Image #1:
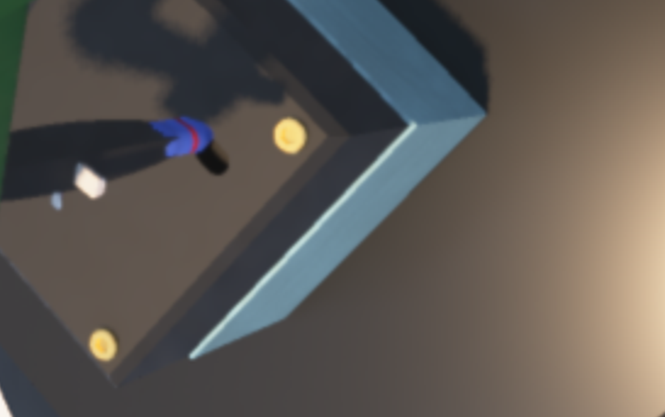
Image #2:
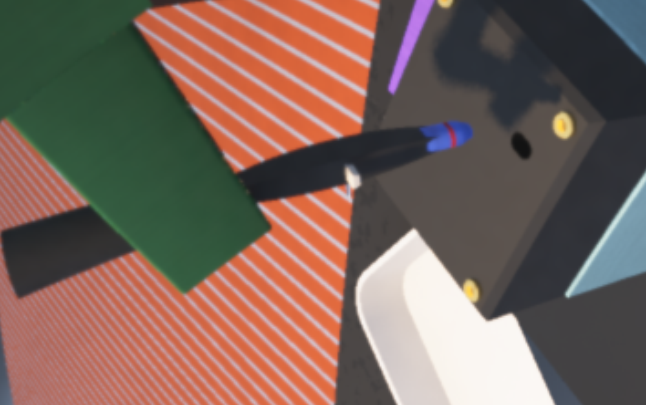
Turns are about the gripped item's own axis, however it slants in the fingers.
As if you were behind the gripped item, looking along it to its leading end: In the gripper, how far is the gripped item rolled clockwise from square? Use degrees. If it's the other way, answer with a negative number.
-22
